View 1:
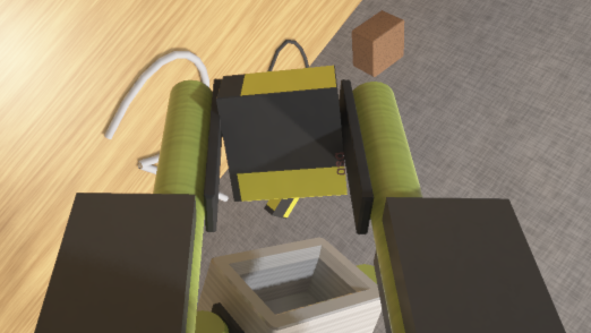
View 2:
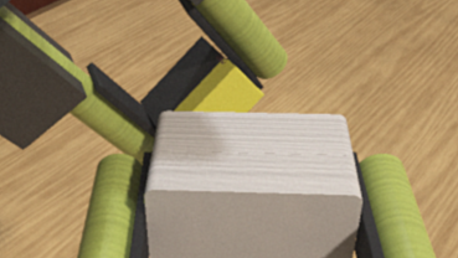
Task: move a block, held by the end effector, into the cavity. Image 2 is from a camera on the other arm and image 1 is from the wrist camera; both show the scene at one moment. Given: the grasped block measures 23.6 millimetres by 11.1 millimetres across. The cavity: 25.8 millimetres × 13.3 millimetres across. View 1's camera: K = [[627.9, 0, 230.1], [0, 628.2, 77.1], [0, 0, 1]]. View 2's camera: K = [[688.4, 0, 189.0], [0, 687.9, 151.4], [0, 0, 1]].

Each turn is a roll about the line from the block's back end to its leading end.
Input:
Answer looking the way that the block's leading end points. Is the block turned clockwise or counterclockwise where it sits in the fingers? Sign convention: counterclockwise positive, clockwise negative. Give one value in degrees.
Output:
-4

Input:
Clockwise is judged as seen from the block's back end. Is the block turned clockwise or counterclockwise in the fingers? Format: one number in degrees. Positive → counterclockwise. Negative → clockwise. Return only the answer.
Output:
-4

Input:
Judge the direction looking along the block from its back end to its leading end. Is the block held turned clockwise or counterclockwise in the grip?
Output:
Clockwise

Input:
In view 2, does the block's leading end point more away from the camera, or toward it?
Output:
Toward
